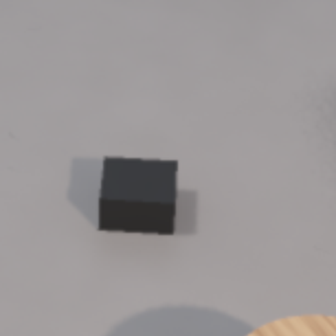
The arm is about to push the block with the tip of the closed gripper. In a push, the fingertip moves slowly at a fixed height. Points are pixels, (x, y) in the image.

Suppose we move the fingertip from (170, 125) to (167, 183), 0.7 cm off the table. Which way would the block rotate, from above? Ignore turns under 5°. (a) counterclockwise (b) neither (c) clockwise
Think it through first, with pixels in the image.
In the image, it goes mostly down.
The center of mass is at (138, 195).
The push's line passes right of the center of mass.
Pushing down, right of the center of mass, turns it clockwise.
Answer: c
